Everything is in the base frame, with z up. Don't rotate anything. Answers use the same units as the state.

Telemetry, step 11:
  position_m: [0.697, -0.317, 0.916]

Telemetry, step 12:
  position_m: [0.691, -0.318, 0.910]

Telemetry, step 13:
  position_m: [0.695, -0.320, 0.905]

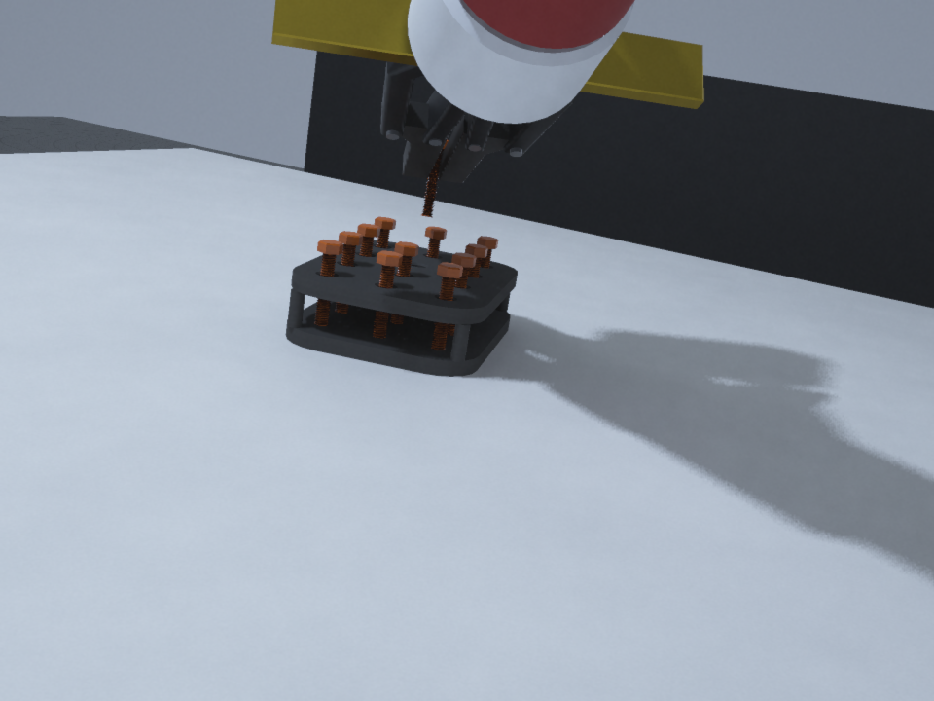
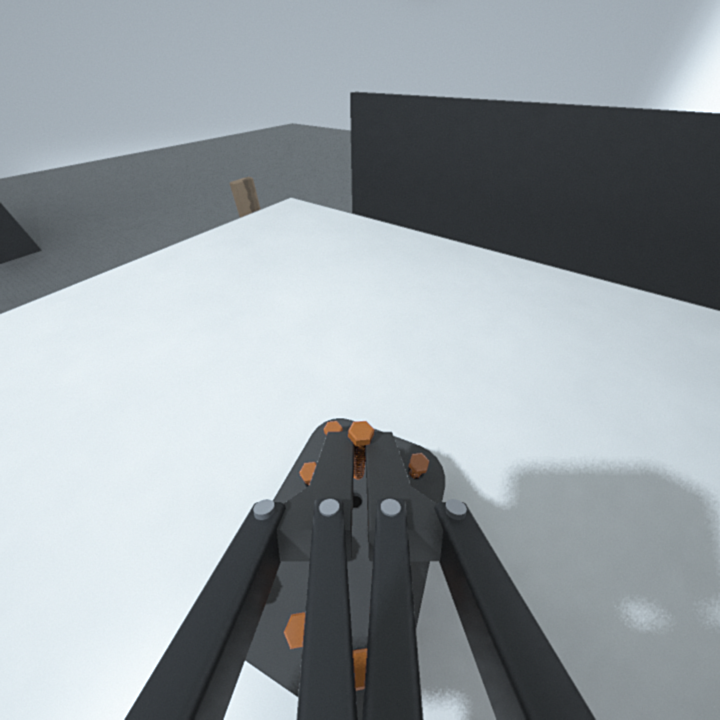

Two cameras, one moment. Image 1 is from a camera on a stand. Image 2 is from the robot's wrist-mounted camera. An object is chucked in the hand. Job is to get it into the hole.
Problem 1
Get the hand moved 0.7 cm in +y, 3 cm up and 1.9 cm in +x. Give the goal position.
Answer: [0.714, -0.313, 0.935]
